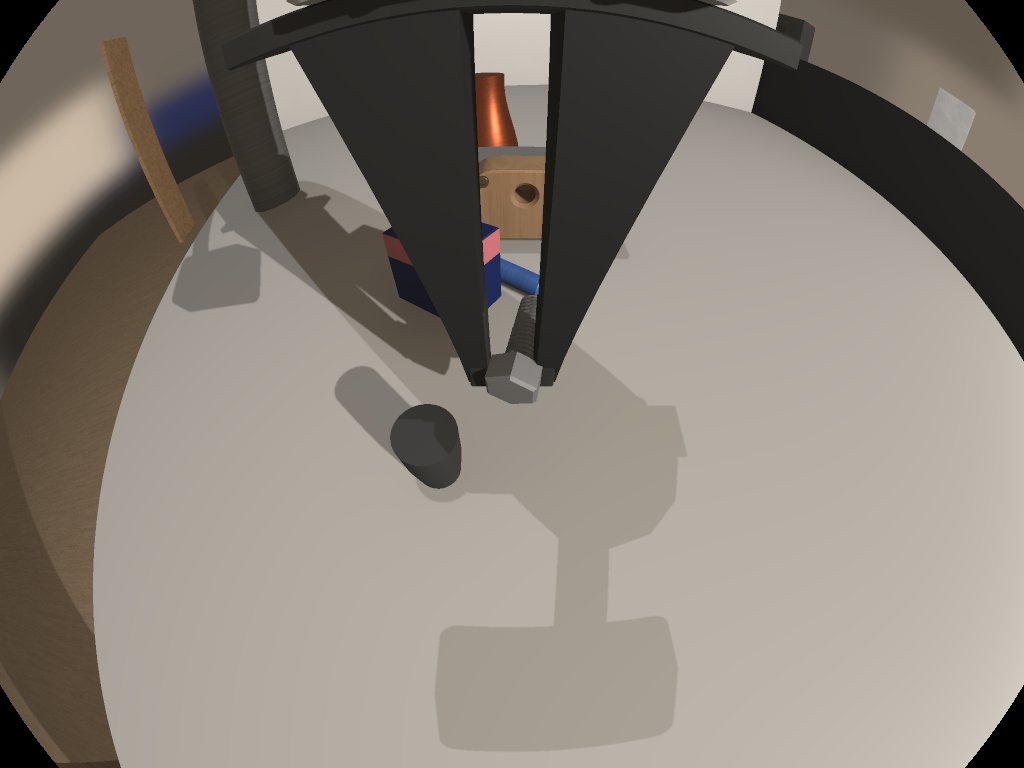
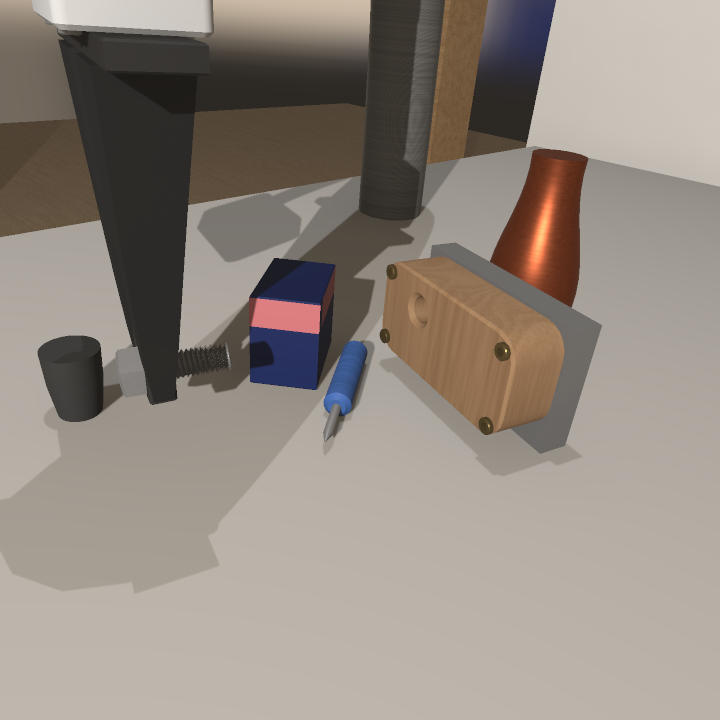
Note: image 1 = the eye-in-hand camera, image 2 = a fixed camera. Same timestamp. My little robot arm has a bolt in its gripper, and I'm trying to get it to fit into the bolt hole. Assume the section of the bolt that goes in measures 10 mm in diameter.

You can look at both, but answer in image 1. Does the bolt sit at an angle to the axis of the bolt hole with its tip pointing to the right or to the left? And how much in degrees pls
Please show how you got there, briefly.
Tip at (534, 303)
30 mm back along its center line: (514, 378)
If it were straight, that would be at (538, 373)
The difference has a component of 24.8 px to the left
At about 3.36 px/mm, that's 24.8 / 3.36 = 7.4 mm
Its tail end leans asin(7.4 / 30) = 14° that way, so its tip points to the right
Answer: 14° right
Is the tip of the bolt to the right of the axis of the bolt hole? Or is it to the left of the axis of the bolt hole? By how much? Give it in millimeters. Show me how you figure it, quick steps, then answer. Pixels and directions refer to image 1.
Tip at (534, 303), bolt hole at (524, 195)
Gap along the axis ≈ 75.9 mm
Pushed straight in, it lands at (527, 203)
Its miss has a component of 2.2 px to the right
Scale that way ≈ 2.02 px/mm
Offset = 2.2 / 2.02 = 1.1 mm
Answer: 1.1 mm right
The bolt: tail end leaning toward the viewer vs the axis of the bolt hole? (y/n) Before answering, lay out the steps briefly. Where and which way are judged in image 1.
If it were straight, the bolt would be seen about 43° from end-on
It's seen about 50° from end-on
Its tail end leans 50 - 43 = 7° away from the viewer, so its tip points toward the viewer
Answer: No
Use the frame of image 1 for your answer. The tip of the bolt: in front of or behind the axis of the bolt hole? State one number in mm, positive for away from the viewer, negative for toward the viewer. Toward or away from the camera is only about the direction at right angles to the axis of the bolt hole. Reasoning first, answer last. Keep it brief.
Image 1: tip at (534, 303), bolt hole at (524, 195)
Image 2: tip at (229, 355), bolt hole at (418, 310)
Let g be the gap along the axis, d the offset away from image 1's camera, and s the offset to the right in image 1
s ≈ 1.1 mm
In image 1 it looks 37.0 mm out along the axis: 0.44 g + 0.9 d - 0.01 s = 37.0
In image 2 it looks 64.6 mm out along the axis: 0.85 g + 0.23 d - 0.48 s = 64.6
Solving: g = 75.5 mm, d = 4.2 mm
Answer: 4.2
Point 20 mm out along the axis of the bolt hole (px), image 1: (526, 214)
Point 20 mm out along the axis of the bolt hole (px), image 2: (373, 318)
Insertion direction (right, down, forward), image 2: [0.88, -0.18, 0.44]
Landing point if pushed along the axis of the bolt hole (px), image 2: (418, 321)
